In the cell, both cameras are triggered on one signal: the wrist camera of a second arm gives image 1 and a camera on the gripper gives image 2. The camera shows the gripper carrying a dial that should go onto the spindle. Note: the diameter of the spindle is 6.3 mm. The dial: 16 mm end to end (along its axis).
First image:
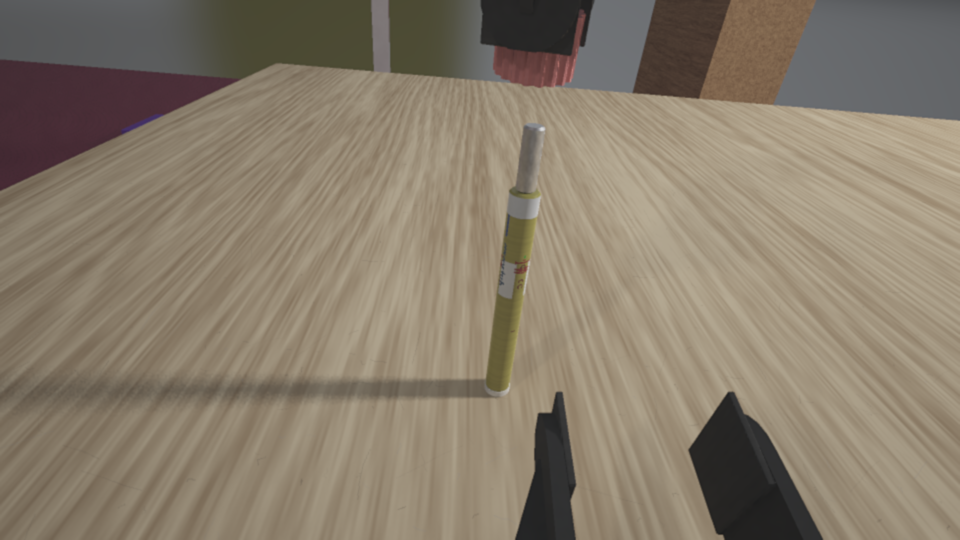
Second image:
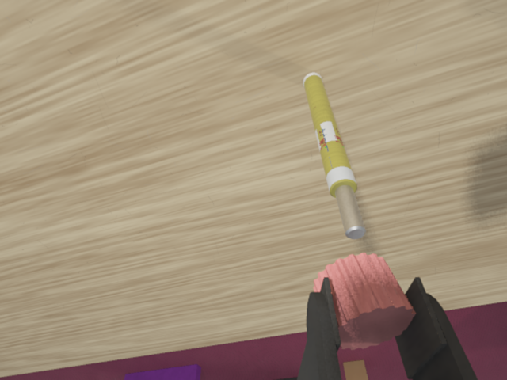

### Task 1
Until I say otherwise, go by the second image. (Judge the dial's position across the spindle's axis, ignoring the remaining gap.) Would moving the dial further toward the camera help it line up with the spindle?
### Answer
Yes
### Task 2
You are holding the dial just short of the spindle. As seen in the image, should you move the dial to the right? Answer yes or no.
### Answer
Yes
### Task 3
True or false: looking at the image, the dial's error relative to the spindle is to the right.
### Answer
False
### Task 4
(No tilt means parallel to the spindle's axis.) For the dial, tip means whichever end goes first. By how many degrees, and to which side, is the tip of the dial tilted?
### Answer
10.0° to the left
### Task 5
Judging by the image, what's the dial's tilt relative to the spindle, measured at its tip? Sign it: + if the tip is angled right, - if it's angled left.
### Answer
-10.0°
